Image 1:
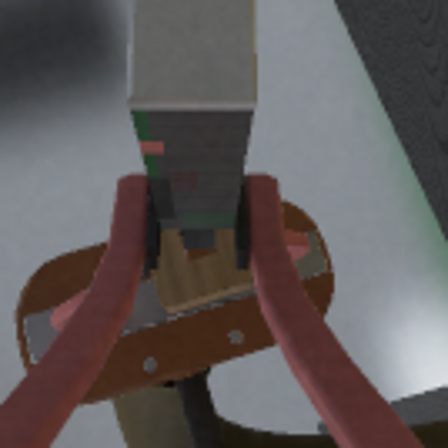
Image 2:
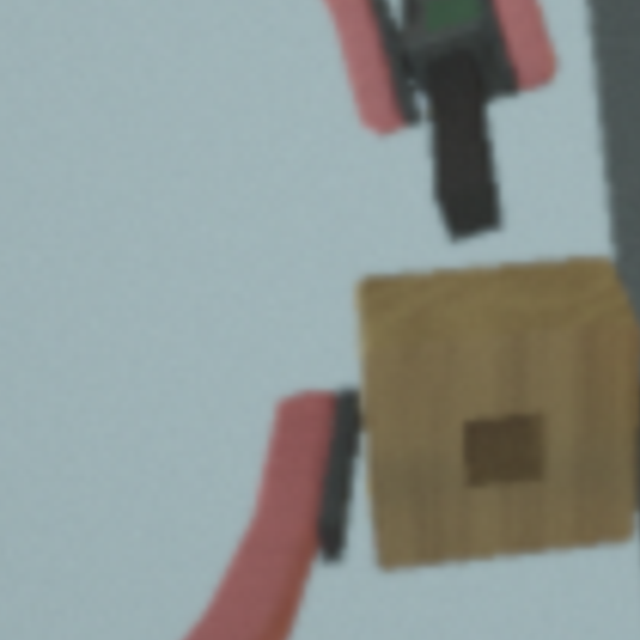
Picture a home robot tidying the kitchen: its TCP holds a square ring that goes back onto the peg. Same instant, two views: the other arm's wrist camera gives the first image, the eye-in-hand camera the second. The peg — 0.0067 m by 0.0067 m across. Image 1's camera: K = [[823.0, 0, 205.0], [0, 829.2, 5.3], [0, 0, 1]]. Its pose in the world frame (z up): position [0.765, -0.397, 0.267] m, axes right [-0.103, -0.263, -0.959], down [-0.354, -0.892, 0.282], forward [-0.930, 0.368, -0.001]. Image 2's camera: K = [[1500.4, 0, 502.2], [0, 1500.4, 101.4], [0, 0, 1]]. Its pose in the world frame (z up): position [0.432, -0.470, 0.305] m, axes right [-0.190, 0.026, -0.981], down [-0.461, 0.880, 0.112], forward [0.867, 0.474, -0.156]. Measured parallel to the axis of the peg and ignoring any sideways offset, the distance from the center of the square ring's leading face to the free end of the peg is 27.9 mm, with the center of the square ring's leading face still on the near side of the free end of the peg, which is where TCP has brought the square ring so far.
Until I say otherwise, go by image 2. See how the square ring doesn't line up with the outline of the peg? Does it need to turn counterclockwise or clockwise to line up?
counterclockwise
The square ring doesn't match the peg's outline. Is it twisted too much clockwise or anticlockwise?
clockwise
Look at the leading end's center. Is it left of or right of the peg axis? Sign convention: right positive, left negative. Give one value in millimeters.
0.0
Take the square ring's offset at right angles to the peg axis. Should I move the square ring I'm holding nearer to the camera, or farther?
I should move it nearer.
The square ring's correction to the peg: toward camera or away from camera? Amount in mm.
Toward camera, 2.8 mm.
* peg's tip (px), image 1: [199, 233]
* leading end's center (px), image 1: [197, 241]
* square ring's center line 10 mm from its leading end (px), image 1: [201, 248]
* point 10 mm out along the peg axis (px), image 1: [199, 240]
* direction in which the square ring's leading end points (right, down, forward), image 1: [-0.09, -0.42, -0.90]
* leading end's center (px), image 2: [485, 372]
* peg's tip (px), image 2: [469, 213]
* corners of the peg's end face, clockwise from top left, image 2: [433, 197], [488, 181], [504, 228], [451, 244]
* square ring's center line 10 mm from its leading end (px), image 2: [501, 431]
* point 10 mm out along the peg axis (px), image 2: [473, 257]
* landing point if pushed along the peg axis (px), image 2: [471, 233]
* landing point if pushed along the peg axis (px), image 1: [196, 220]
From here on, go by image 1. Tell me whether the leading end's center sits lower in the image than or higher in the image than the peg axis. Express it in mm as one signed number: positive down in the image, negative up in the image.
-2.8
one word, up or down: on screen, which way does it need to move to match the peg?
down
